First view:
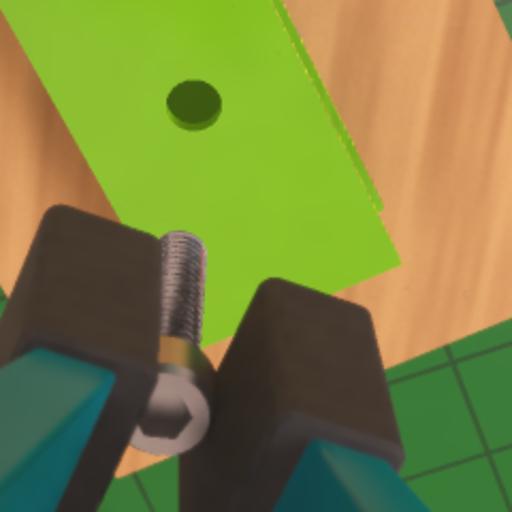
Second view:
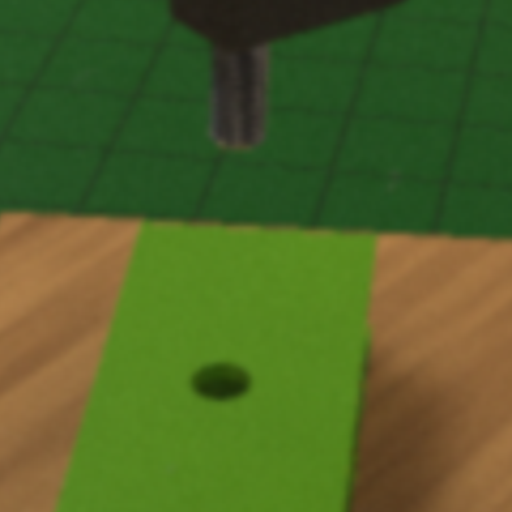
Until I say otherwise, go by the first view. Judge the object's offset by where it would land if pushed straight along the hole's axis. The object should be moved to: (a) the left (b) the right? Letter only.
b
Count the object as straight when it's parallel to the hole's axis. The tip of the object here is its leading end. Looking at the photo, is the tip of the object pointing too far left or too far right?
It's pointing too far right.
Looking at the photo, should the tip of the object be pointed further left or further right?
It should be pointed further left.
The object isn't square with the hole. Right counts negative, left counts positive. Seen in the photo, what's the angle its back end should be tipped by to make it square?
-3°
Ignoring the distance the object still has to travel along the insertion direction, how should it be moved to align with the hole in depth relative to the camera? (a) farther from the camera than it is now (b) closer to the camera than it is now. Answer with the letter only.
b
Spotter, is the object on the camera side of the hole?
No
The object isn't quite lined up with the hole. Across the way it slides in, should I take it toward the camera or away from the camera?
toward
